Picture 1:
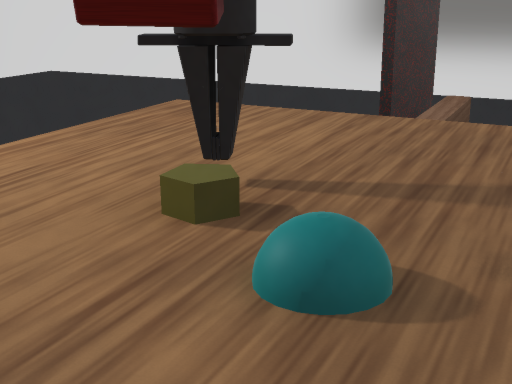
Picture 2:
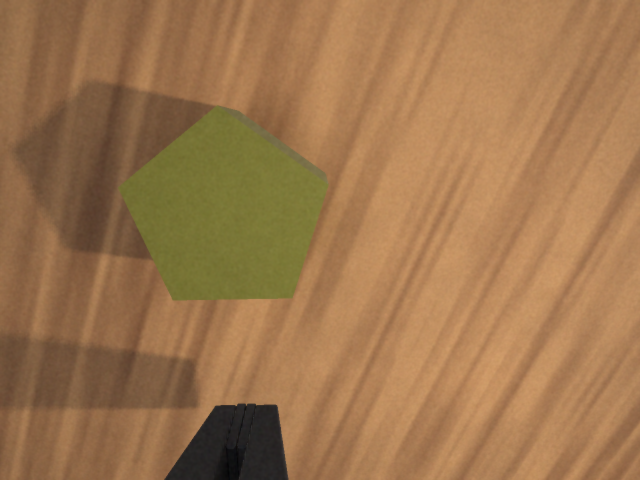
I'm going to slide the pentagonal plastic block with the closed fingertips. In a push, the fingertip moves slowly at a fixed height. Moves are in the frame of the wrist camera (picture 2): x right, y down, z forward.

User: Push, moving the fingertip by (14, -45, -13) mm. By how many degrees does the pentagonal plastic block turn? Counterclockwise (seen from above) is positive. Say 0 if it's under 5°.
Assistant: 20
